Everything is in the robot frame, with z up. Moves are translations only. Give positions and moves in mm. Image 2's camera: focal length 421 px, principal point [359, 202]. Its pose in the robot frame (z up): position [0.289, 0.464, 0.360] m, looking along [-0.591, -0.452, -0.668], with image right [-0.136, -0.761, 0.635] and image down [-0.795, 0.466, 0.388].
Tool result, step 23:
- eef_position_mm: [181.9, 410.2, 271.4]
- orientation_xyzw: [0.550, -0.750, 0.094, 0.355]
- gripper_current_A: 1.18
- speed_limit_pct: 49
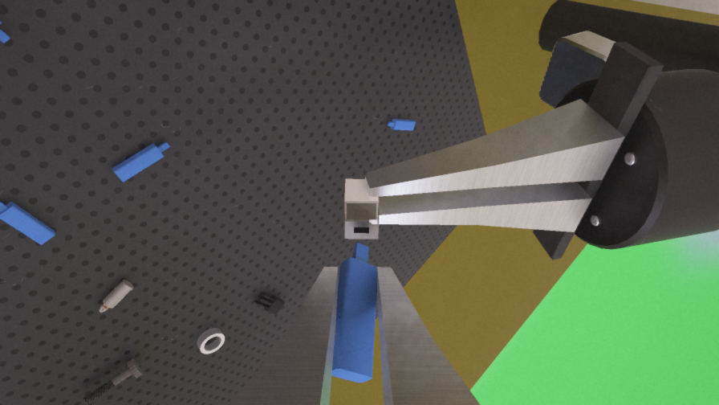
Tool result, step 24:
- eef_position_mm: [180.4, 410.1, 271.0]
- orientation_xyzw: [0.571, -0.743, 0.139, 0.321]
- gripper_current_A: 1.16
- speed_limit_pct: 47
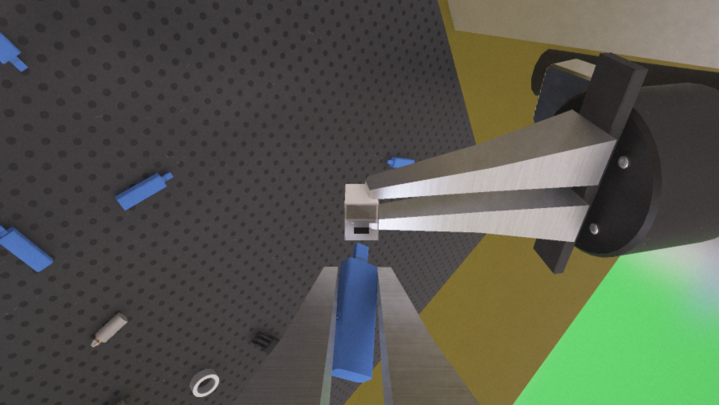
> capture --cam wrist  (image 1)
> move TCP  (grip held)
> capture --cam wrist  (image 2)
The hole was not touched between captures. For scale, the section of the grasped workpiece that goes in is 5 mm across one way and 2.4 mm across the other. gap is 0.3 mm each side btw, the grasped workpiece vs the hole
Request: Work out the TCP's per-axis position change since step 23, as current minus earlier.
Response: [-1.5, -0.1, -0.4]
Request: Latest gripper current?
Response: 1.16 A
